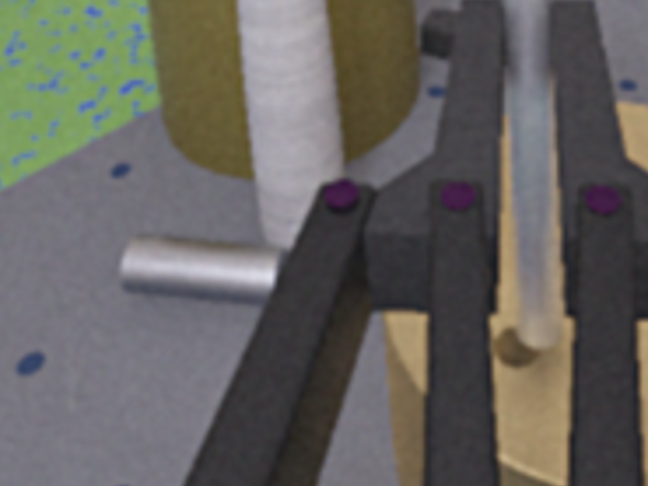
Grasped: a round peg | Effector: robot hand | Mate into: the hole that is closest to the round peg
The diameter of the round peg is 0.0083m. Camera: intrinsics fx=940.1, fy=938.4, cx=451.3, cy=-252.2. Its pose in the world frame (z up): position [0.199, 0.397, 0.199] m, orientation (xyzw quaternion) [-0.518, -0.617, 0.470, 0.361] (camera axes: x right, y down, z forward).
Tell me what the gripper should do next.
Tilt the round peg's rear end 10 degrees closer to the camera, pivoting on its bottom. Shift the round peg 4.3 mm left. Then guide it straight in.
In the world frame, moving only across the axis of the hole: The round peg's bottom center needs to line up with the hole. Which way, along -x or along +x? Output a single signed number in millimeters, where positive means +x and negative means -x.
1.1
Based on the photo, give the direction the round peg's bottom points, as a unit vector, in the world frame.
[0.17, 0.04, -0.98]
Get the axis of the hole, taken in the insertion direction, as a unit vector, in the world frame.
[0.00, 0.00, -1.00]
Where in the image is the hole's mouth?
(516, 346)
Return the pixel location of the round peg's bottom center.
(540, 331)
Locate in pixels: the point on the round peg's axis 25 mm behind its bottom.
(534, 202)
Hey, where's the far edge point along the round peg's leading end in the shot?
(539, 314)
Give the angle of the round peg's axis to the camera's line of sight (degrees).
51
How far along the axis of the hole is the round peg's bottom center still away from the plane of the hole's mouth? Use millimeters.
3.3 mm
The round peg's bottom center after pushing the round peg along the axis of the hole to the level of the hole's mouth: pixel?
(540, 344)
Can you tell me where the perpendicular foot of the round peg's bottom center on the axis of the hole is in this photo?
(516, 332)
